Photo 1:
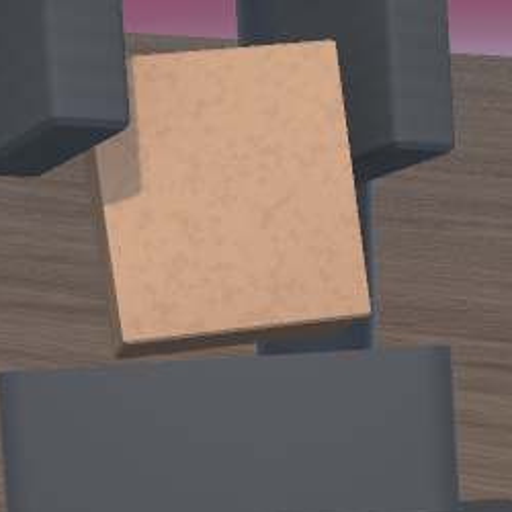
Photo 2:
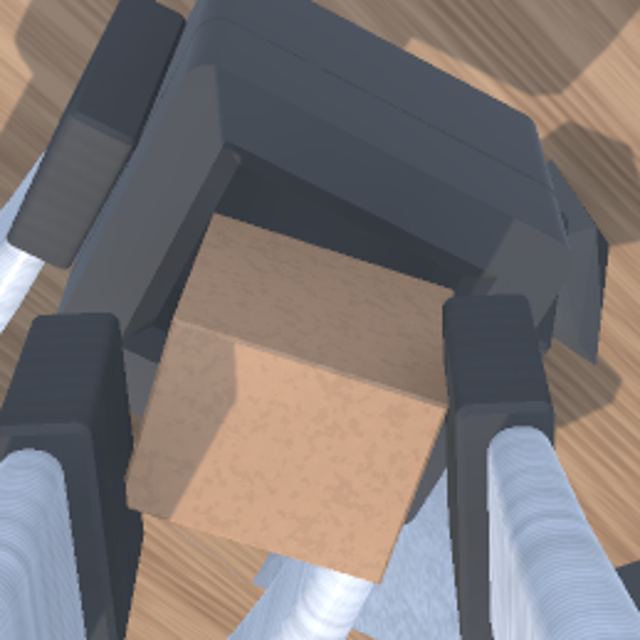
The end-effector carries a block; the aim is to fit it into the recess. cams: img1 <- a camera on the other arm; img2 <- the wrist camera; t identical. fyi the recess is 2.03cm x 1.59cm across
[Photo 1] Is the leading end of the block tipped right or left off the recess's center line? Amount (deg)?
right, 4.1°

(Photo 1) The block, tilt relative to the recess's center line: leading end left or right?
right

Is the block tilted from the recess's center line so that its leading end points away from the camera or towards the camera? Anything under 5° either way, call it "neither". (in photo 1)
neither

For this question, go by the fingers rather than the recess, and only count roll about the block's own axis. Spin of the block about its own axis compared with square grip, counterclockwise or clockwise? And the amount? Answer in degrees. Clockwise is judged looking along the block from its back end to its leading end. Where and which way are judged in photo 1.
clockwise, 20.4°

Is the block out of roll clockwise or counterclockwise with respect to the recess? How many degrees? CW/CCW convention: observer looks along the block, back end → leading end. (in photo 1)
counterclockwise, 10.5°

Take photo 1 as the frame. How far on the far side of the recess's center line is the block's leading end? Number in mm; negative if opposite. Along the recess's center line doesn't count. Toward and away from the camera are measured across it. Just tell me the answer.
-0.8

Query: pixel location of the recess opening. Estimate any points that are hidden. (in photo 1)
x=233, y=369

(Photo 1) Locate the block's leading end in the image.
x=237, y=338

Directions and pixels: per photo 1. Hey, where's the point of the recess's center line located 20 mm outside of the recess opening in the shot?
x=216, y=125

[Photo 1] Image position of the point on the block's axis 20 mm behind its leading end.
x=202, y=93

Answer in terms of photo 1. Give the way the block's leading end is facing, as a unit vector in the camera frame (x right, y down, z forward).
[0.13, 0.99, 0.10]

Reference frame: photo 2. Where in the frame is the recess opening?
x=306, y=311

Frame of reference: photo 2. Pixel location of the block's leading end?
x=306, y=334

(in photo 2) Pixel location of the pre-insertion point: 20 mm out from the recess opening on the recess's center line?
x=300, y=426

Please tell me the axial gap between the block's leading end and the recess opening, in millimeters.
2.5 mm

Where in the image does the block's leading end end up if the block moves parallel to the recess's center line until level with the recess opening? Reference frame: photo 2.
x=307, y=322

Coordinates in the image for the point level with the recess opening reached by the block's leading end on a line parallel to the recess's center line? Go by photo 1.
x=239, y=368

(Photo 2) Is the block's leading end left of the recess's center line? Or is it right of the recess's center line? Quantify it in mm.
right, 0.1 mm
